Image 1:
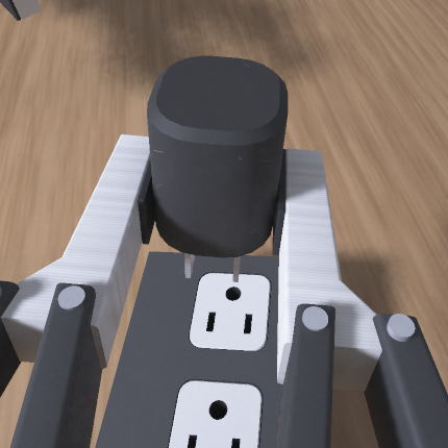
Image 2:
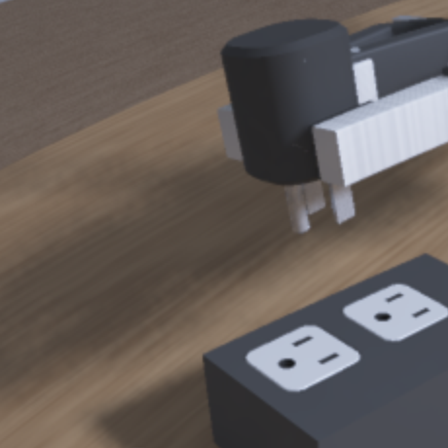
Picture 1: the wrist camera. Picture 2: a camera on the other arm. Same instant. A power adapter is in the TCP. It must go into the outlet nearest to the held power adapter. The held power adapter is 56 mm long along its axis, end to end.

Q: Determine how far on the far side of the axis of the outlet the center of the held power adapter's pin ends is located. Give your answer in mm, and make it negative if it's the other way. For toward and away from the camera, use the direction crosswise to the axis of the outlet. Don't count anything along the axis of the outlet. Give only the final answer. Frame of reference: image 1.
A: -7.3
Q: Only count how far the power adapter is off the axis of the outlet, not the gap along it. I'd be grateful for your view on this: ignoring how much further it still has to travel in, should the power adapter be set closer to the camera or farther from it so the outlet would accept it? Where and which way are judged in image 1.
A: farther
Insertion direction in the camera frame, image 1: [0.06, 0.72, 0.69]
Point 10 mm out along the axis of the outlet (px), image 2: (300, 328)
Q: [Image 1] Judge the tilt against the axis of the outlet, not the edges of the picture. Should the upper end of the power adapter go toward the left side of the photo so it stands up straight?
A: Yes
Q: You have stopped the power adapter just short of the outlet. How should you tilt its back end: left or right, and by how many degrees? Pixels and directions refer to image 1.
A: Left, 8°
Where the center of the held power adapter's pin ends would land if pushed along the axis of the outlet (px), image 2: (320, 346)
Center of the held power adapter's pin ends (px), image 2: (316, 222)
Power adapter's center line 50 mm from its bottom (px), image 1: (219, 111)
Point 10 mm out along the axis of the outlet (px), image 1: (228, 293)
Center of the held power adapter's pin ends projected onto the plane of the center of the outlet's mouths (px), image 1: (229, 329)
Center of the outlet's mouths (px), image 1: (231, 308)
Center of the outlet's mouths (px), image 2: (302, 356)
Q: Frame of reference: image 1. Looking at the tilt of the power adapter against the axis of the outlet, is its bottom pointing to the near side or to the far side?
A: Near side
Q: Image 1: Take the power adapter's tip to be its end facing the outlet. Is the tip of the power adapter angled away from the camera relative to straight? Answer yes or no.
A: no
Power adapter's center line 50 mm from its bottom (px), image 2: (286, 53)
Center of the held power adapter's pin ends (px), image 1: (215, 256)
